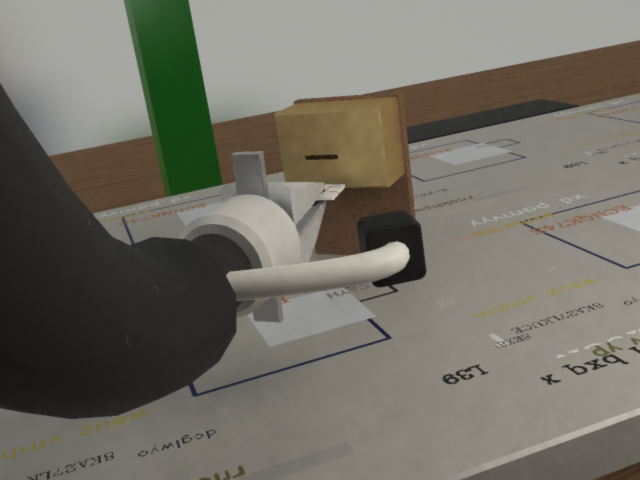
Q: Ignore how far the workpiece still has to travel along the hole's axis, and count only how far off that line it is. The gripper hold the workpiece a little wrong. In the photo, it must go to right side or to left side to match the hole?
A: Left side

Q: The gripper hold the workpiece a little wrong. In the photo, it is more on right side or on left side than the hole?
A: Right side

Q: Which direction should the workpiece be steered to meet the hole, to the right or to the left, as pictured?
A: It should be steered to the left.

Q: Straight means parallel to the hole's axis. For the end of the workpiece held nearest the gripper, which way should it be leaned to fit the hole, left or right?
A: left

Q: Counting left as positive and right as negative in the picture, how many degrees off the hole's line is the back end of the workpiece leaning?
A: -8°

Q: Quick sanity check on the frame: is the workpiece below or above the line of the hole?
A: Below

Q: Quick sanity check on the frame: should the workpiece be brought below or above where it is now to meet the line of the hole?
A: Above

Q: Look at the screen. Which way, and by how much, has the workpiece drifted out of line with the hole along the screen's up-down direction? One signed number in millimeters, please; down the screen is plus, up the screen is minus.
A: +17 mm
